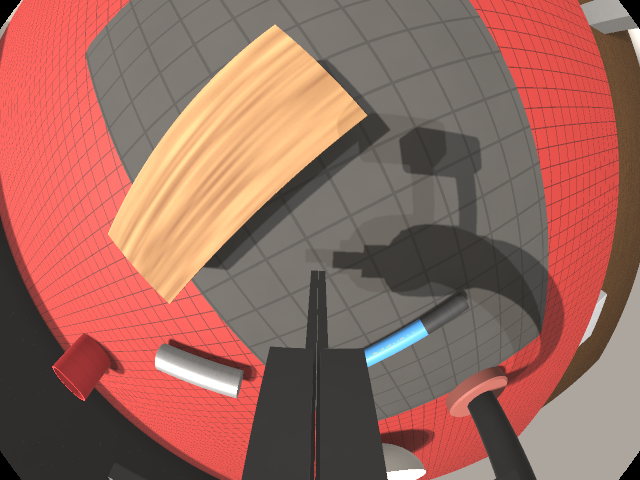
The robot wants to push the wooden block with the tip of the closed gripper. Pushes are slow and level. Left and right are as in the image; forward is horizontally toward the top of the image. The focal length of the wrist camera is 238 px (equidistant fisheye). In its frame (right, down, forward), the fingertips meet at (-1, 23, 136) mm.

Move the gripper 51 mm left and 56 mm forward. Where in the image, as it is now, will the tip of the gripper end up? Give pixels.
(222, 183)

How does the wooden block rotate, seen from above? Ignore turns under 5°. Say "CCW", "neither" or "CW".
neither

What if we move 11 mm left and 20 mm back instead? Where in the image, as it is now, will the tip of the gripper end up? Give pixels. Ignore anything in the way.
(301, 306)
